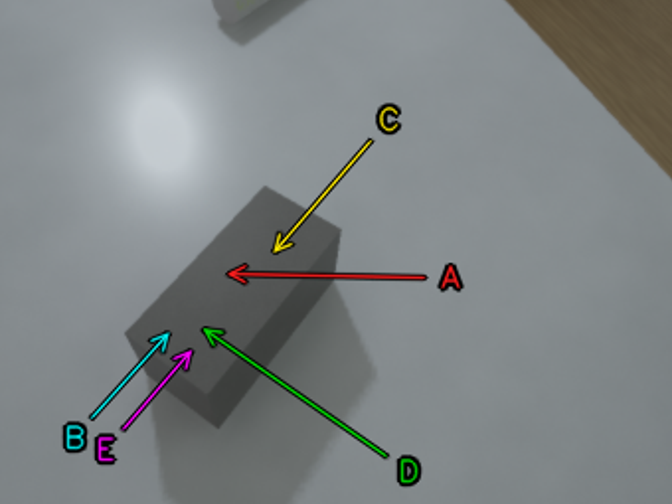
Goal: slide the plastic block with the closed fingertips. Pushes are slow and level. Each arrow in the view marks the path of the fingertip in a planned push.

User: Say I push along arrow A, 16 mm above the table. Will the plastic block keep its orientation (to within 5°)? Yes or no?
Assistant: No

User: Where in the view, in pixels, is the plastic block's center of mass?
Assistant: [242, 303]

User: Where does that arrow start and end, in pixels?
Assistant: From [424, 277] to [229, 273]
